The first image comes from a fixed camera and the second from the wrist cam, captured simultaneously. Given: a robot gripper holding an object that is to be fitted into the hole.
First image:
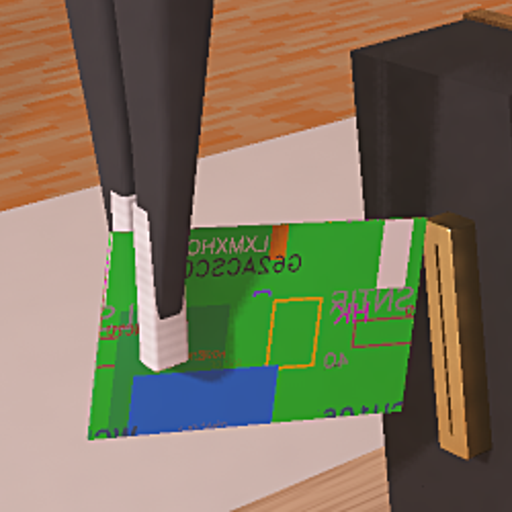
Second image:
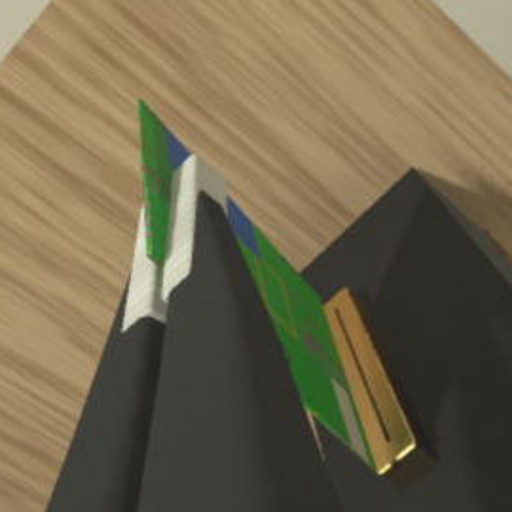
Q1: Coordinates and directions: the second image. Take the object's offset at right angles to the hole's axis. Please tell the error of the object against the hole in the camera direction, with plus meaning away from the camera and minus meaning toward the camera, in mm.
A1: -10 mm

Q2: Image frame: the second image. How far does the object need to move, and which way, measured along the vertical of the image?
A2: 4 mm toward the top

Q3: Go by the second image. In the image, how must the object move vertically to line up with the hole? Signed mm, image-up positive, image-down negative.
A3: +4 mm

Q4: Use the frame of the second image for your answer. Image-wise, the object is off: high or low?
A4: Low

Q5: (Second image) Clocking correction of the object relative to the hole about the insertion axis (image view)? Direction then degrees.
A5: CCW 6 deg

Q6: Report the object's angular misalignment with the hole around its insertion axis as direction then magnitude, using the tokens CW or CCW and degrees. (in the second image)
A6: CW 6

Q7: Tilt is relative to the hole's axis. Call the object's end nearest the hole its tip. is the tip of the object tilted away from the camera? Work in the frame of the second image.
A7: yes

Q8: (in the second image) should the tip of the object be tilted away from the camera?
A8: no
